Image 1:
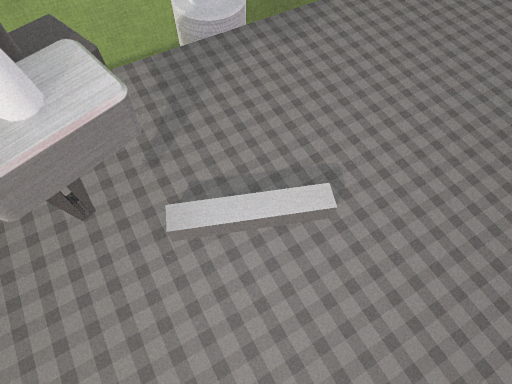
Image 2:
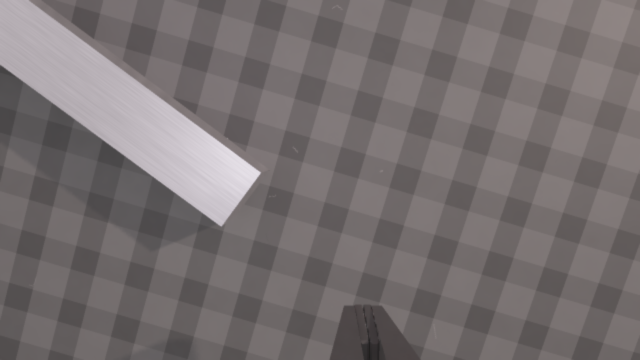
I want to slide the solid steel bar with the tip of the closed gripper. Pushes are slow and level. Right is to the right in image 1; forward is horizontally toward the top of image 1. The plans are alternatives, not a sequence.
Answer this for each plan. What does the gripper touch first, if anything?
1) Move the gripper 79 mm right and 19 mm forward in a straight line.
Nothing
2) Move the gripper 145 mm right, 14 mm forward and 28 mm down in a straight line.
The solid steel bar
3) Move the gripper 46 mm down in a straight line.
The table
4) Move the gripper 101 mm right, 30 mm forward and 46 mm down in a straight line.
The solid steel bar
